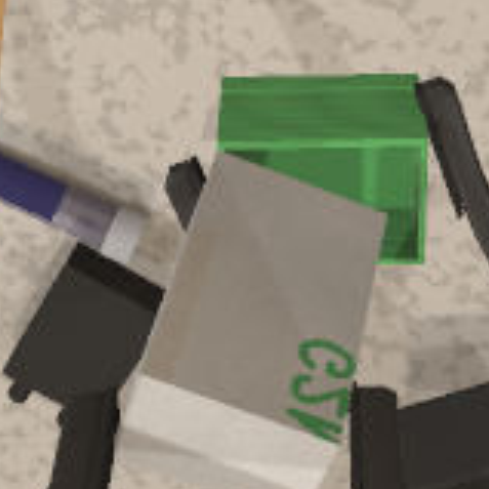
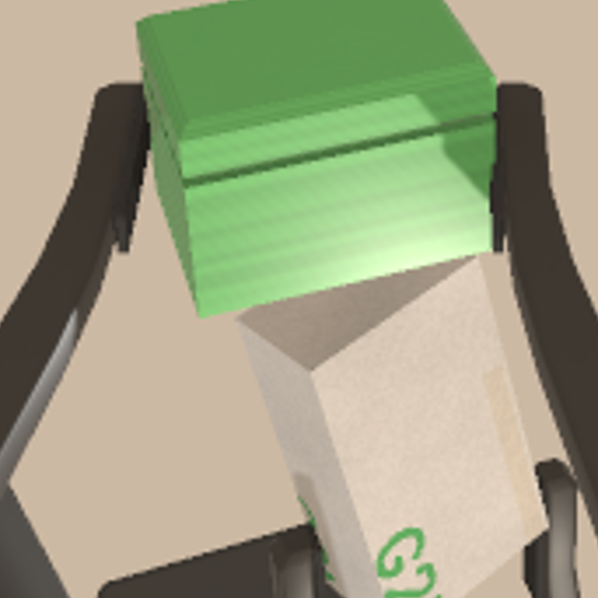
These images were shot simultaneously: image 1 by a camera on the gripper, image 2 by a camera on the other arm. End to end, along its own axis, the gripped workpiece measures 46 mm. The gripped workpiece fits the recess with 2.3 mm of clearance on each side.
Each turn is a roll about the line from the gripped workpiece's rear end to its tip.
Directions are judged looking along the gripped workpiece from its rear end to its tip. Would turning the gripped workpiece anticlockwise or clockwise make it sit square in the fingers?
Anticlockwise
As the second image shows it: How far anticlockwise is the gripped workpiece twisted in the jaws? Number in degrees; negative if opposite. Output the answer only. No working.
20.0
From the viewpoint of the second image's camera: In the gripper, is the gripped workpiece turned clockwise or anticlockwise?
Anticlockwise
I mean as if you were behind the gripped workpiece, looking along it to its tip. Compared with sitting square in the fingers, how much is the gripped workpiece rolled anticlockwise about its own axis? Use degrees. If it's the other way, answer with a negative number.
-20.0
